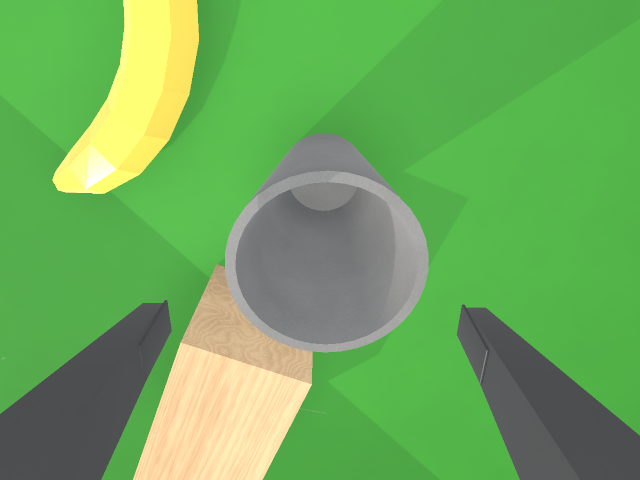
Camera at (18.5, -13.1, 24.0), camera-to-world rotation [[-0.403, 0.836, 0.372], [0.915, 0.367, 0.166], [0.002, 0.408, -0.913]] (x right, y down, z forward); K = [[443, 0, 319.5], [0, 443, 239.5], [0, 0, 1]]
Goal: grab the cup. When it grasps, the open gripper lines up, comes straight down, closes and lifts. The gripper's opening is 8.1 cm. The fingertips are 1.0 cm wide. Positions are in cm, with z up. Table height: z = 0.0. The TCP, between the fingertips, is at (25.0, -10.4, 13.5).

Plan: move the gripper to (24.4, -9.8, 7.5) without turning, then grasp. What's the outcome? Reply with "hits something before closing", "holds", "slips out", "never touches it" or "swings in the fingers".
holds
